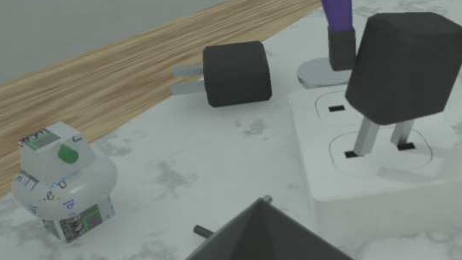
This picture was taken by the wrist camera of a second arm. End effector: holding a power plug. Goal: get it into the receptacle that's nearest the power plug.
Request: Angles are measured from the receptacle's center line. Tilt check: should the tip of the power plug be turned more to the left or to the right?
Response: right
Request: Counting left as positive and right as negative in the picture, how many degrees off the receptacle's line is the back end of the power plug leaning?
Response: -17°
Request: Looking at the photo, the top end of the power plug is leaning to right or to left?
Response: right
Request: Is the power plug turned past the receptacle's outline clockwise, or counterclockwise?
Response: counterclockwise
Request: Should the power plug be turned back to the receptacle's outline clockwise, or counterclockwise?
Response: clockwise
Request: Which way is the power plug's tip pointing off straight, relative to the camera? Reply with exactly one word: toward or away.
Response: toward
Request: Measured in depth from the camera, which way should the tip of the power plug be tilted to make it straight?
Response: Away from the camera
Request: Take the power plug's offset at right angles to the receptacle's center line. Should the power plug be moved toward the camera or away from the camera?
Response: away from the camera
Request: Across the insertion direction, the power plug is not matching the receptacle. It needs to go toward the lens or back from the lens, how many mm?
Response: Back from the lens, 4.0 mm.
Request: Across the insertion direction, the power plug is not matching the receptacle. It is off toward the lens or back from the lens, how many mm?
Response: Toward the lens, 4.0 mm.
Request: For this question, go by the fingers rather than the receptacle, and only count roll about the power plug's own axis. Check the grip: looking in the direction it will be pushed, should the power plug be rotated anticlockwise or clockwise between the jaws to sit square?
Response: It should be rotated clockwise between the jaws.
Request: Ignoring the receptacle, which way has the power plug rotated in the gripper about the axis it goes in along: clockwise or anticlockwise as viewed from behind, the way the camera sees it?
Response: anticlockwise
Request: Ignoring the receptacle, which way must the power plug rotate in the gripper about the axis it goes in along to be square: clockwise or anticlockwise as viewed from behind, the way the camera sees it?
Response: clockwise
